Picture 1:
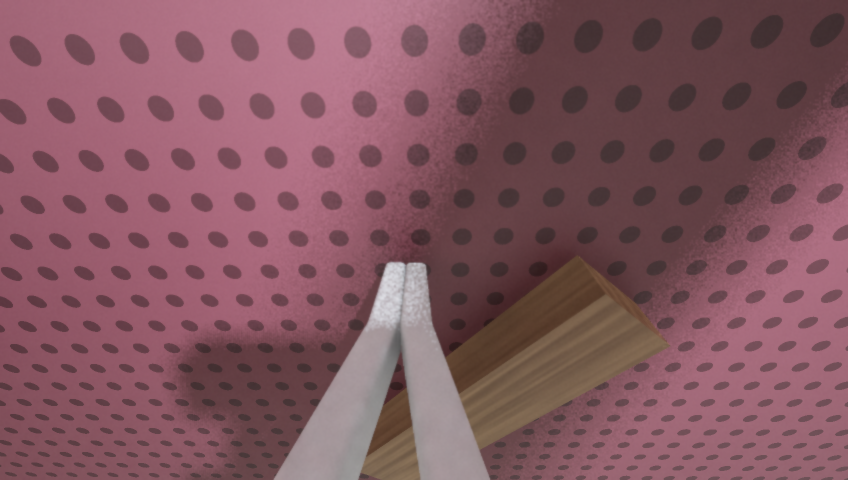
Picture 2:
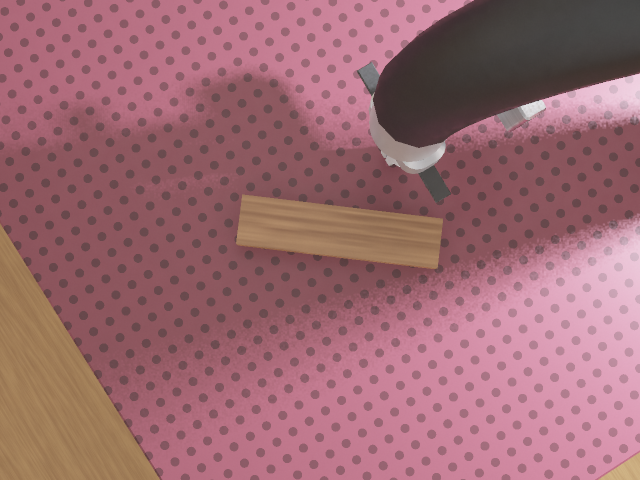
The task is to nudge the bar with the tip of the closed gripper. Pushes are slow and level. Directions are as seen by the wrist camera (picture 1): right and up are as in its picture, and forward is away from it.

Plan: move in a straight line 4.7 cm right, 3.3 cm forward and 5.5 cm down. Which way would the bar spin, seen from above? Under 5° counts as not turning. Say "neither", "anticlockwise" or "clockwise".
clockwise

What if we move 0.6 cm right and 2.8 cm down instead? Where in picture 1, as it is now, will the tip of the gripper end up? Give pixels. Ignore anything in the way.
(423, 355)

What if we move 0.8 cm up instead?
(406, 257)
